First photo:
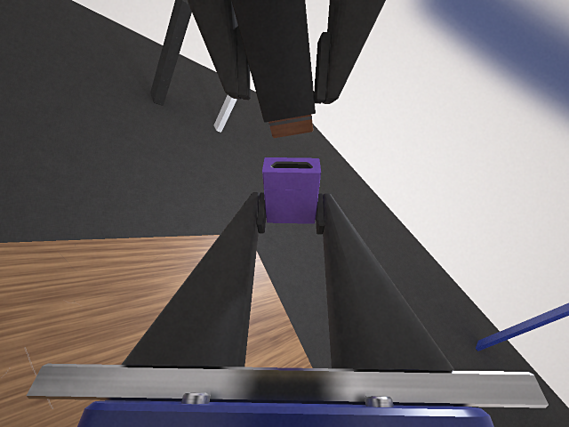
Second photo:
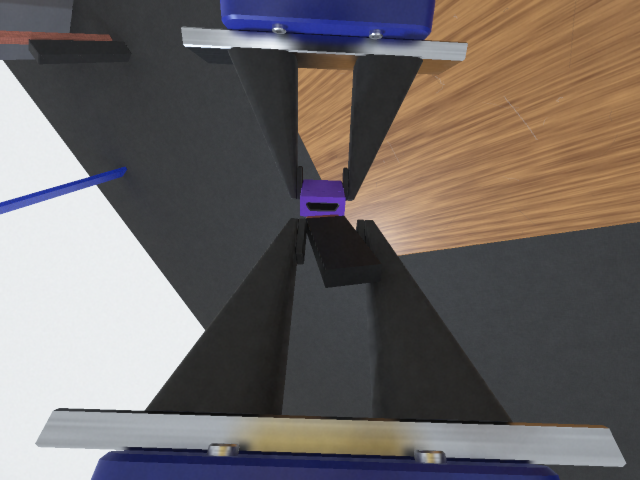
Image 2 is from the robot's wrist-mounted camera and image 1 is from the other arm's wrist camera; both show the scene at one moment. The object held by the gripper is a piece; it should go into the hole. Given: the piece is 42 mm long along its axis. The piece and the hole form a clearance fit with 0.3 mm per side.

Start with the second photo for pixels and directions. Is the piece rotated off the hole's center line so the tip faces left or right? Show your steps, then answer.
Tip at x=322, y=217
30 mm back along its center line: x=341, y=253
If it were straight, that would be at x=323, y=261
The difference has a component of 18.9 px right
At about 3.46 px/mm, that's 18.9 / 3.46 = 5.5 mm
Its tail end leans asin(5.5 / 30) = 11° that way, so its tip points left
=> left

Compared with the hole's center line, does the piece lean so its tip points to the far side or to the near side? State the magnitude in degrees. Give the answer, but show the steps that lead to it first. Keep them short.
Tip at x=322, y=217
30 mm back along its center line: x=341, y=253
If it were straight, that would be at x=323, y=261
The difference has a component of 6.0 px to the near side
At about 2.91 px/mm, that's 6.0 / 2.91 = 2.1 mm
Its tail end leans asin(2.1 / 30) = 4° that way, so its tip points to the far side
=> far side, 4 deg
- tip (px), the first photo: x=292, y=133
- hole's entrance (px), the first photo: x=291, y=164
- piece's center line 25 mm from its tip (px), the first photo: x=274, y=32
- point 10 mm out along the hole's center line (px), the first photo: x=292, y=136
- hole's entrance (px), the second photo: x=322, y=207
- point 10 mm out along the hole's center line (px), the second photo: x=322, y=216
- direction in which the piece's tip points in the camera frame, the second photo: [-0.20, -0.42, 0.88]
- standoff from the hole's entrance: 11.2 mm
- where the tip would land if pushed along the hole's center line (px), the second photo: x=322, y=206
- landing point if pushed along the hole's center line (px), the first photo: x=292, y=165

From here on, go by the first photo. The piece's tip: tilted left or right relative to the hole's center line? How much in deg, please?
right, 10 deg
